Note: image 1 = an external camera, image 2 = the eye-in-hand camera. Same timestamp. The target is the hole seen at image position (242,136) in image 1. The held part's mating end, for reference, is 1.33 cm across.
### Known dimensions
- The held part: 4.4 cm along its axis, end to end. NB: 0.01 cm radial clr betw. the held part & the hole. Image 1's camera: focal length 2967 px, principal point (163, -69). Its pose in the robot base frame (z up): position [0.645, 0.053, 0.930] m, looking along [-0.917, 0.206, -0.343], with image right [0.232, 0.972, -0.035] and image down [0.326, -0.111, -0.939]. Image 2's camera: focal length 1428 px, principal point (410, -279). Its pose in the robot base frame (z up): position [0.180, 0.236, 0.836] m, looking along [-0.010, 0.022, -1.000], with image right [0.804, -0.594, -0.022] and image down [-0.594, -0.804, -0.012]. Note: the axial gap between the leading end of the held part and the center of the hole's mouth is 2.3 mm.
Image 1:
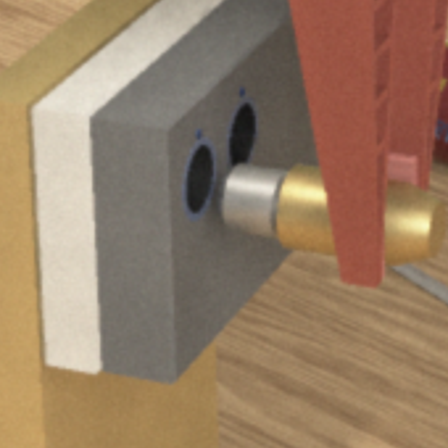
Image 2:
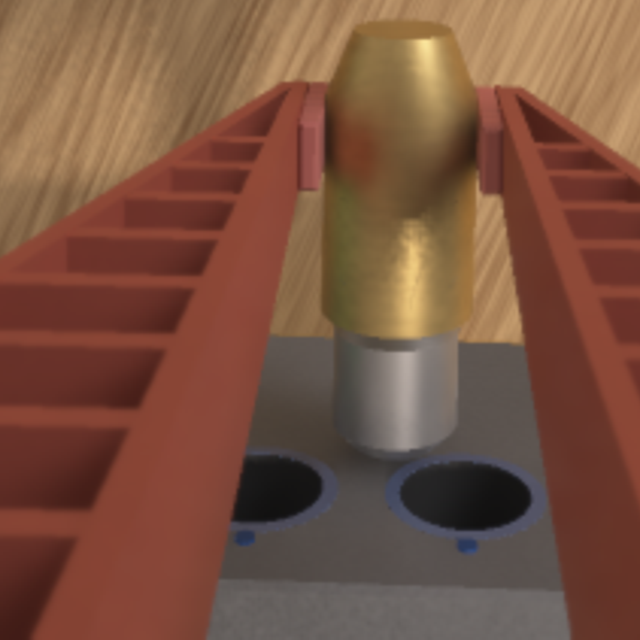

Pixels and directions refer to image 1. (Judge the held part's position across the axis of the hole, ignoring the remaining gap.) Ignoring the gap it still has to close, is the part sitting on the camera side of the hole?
Yes
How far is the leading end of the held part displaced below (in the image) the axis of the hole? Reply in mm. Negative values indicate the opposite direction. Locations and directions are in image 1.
+12.0
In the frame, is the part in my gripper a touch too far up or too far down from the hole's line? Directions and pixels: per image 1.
down
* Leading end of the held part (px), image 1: (226, 195)
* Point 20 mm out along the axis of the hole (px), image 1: (335, 150)
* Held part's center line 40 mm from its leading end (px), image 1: (419, 226)
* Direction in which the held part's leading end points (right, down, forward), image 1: [-0.91, -0.11, 0.40]
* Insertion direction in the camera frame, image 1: [-0.91, -0.11, 0.40]
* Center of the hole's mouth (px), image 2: (257, 487)
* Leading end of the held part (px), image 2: (393, 438)
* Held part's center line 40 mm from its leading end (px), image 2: (402, 62)
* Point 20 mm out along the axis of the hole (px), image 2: (262, 291)
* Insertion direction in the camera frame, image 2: [-0.02, 1.00, -0.01]
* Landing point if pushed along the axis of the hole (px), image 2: (393, 459)
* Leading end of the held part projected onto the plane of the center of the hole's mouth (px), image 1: (216, 194)
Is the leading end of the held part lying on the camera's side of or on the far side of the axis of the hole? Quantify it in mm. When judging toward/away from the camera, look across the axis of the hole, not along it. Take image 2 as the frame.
Far side, 5.6 mm
